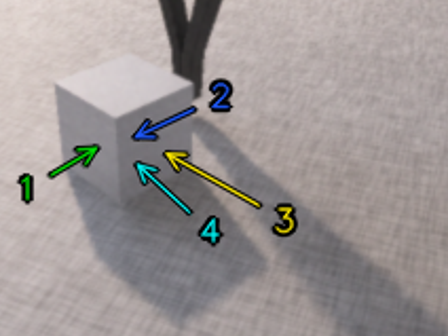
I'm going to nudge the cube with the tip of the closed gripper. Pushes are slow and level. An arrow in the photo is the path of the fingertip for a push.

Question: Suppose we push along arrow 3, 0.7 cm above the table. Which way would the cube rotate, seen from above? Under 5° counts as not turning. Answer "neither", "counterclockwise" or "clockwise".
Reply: counterclockwise
